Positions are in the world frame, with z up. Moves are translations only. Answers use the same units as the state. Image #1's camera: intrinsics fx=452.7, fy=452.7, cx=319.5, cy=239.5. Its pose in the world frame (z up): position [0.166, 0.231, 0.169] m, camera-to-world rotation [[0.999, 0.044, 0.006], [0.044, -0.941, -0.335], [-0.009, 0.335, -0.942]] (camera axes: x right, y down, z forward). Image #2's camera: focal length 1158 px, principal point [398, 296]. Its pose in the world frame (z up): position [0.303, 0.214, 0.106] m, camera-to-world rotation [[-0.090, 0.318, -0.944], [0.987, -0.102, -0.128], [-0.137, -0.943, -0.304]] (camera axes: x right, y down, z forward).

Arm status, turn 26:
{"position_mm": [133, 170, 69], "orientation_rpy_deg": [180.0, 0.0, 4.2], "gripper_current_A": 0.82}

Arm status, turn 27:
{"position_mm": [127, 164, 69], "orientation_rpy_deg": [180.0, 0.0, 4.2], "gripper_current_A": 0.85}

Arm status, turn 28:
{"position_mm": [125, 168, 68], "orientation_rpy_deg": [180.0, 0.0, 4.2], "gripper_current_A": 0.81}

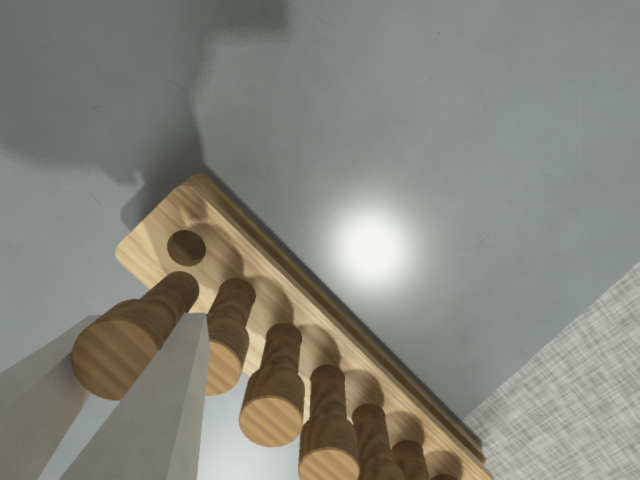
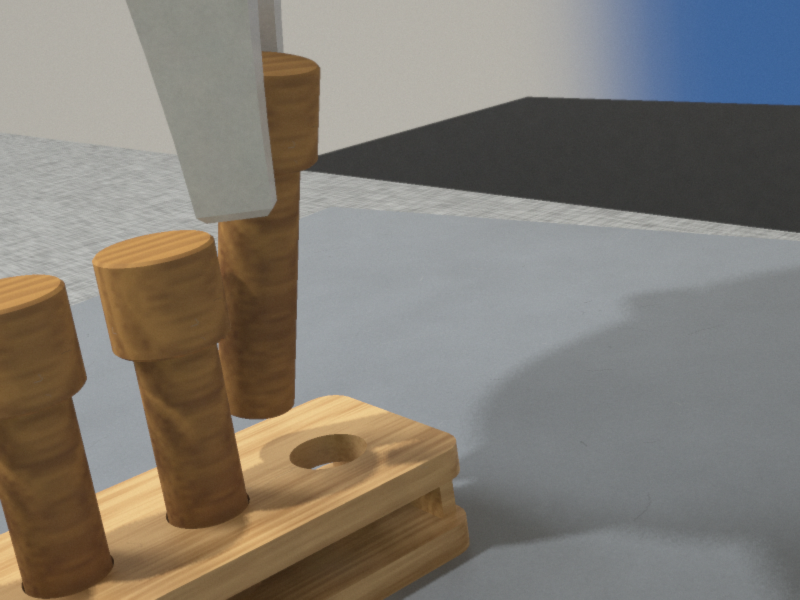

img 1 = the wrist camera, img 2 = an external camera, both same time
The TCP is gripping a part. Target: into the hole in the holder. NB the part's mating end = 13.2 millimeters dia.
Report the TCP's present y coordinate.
168 mm
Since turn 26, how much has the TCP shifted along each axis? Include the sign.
[-8, -2, -1]
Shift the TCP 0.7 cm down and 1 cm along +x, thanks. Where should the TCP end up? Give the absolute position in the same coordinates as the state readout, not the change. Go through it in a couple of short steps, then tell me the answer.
Now at [125, 168, 68]
Move by [10, 0, -7]
x: 125 + 10 = 135
y: 168 + 0 = 168
z: 68 - 7 = 61
So: [135, 168, 61]
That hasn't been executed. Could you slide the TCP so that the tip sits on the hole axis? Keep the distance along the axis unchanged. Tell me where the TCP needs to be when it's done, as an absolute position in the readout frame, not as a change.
[125, 179, 68]
